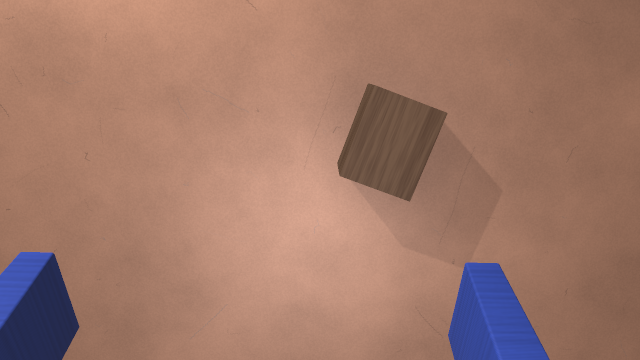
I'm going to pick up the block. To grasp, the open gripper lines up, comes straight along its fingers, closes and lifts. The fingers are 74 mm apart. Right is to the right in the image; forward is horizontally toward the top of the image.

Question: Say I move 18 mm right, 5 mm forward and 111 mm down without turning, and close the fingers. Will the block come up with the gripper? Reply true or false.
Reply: true

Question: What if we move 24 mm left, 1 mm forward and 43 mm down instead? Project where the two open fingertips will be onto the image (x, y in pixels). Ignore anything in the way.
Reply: (60, 220) and (328, 226)

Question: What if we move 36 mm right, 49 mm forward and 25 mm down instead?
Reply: (267, 32) and (606, 41)
